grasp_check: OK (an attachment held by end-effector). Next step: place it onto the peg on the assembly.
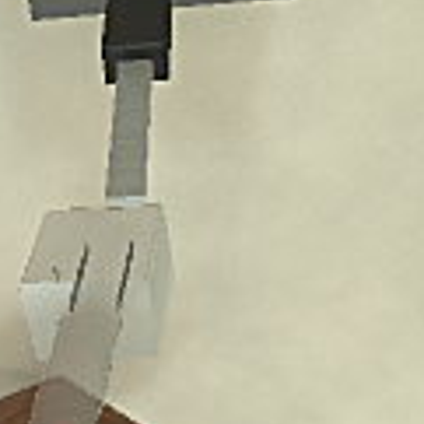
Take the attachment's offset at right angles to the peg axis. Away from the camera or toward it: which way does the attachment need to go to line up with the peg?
away

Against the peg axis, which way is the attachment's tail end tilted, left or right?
Left

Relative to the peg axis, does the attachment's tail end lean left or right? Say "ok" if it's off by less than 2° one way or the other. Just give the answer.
Left

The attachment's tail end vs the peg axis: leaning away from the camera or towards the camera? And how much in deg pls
Away, 1.5°
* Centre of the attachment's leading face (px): (110, 245)
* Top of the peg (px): (125, 202)
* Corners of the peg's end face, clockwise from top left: (104, 198), (144, 195), (145, 205), (106, 208)
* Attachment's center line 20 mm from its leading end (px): (84, 342)
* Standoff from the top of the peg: 15.1 mm
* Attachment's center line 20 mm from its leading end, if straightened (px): (102, 341)
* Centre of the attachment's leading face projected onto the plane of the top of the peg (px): (116, 183)
